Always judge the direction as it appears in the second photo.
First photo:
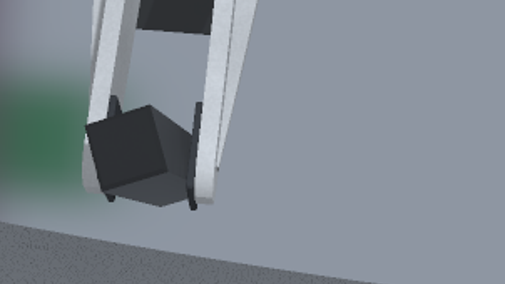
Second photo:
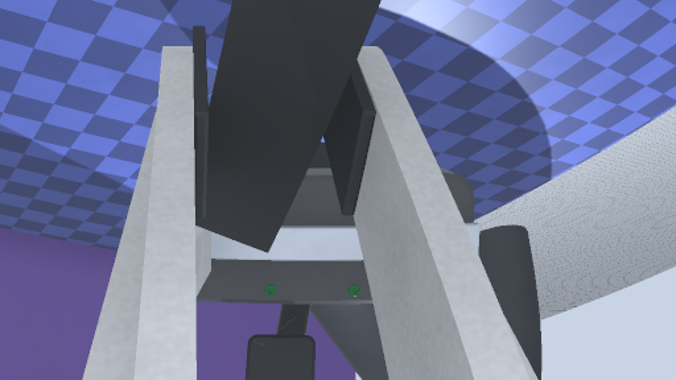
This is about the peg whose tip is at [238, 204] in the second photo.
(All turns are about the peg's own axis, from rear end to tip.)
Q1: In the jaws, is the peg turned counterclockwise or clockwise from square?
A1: Clockwise
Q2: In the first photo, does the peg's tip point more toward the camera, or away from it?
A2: Toward
